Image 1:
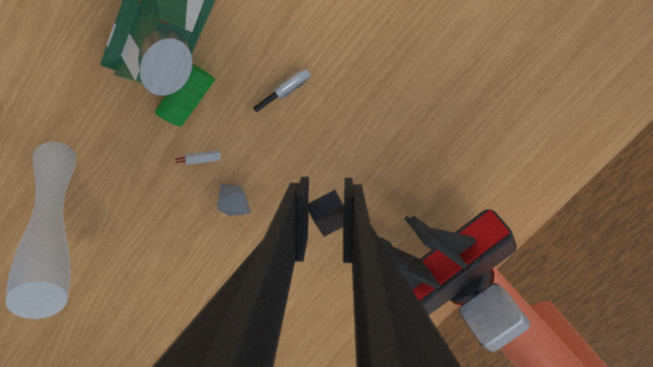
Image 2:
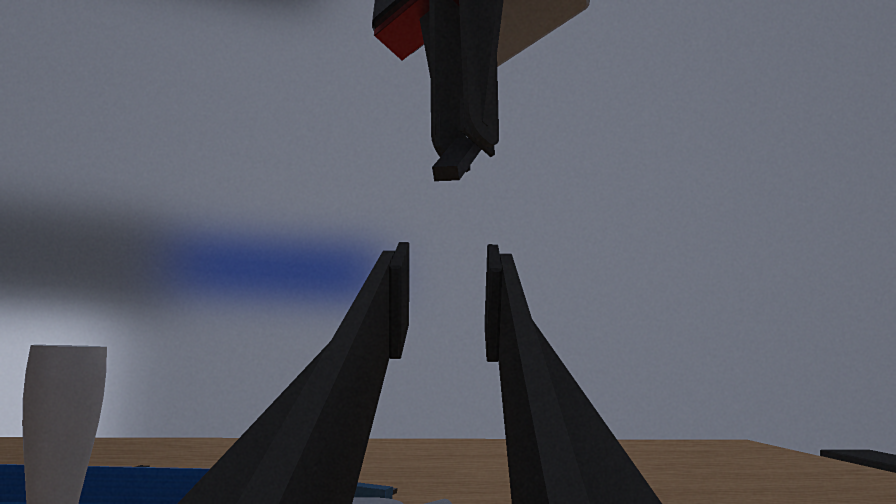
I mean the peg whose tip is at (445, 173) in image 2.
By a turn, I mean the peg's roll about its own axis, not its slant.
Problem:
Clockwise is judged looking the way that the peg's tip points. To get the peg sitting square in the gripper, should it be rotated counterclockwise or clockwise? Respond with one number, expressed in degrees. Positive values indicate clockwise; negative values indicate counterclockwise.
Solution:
29
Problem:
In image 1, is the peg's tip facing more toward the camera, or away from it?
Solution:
away
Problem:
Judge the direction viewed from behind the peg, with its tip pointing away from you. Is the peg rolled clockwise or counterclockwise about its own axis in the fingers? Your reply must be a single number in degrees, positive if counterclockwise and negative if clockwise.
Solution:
29
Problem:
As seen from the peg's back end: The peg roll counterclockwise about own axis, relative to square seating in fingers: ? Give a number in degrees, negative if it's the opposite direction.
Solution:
29
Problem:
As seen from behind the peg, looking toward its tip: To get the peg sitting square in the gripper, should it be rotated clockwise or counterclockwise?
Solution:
clockwise
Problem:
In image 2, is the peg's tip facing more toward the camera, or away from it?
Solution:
toward
